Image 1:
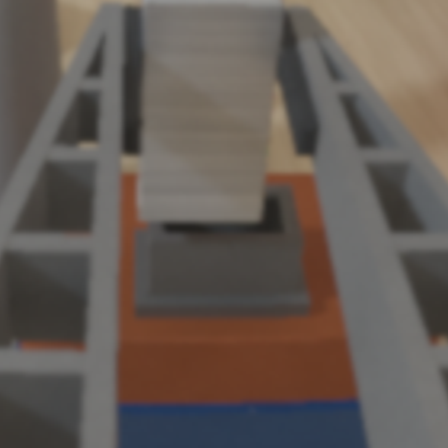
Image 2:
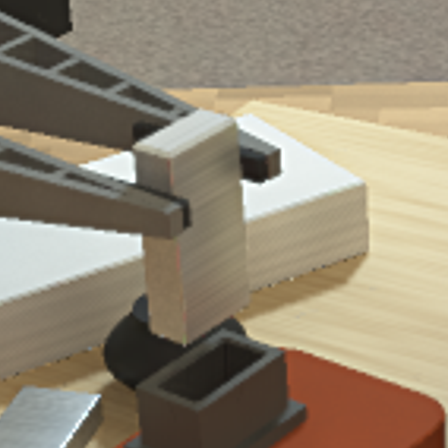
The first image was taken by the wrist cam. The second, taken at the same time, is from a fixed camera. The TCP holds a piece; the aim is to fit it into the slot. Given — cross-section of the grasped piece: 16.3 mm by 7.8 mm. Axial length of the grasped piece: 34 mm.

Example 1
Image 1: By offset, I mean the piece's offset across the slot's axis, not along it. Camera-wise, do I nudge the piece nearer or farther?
farther

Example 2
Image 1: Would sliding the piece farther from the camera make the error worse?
No

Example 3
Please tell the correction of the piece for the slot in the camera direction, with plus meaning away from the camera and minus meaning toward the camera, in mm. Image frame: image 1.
+5.6 mm

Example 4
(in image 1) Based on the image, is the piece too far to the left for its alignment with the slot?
Yes

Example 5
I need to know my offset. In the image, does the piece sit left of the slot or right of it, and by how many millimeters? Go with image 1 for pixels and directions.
Left of it, 3.7 mm
